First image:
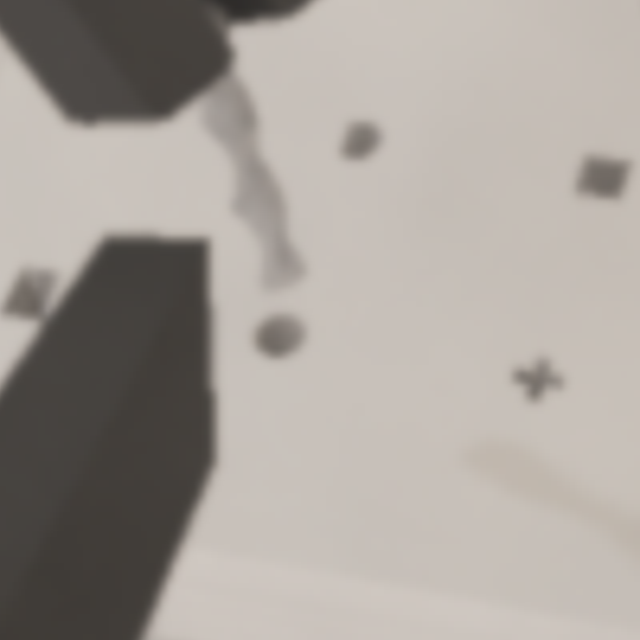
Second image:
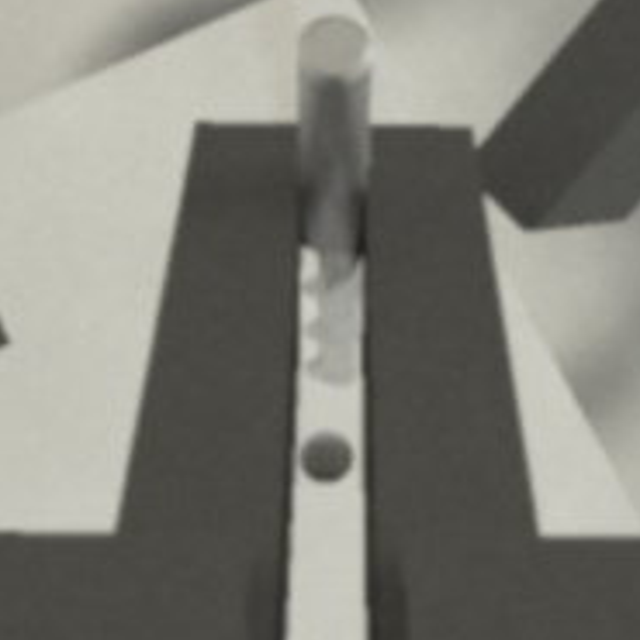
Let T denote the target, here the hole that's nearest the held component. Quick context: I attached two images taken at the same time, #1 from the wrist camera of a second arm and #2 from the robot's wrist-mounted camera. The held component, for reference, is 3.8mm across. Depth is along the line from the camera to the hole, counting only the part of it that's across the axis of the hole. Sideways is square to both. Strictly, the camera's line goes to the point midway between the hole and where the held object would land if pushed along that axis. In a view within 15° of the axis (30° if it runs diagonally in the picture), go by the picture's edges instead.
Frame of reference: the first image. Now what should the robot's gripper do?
Move the held component 1.6 mm to the left and 3.3 mm further from the camera. Then push it straight in.
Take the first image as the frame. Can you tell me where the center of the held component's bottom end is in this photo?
[283, 279]
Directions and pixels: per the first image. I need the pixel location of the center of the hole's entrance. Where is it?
[279, 335]
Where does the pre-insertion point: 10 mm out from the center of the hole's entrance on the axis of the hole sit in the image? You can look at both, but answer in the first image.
[253, 259]
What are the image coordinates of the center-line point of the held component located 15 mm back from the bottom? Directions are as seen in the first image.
[240, 151]
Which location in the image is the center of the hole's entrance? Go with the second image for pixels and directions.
[326, 457]
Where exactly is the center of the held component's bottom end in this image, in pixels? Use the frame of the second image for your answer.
[330, 372]
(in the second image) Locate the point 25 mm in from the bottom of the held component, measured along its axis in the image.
[331, 265]
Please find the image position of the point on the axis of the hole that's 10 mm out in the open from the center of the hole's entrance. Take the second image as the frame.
[326, 424]
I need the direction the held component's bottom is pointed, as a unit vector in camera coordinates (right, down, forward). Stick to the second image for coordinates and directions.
[-0.05, 0.36, 0.93]
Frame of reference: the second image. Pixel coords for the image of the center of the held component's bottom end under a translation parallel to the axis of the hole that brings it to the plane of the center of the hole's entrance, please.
[329, 411]
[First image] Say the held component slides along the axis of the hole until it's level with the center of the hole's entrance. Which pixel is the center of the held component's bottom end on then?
[310, 361]
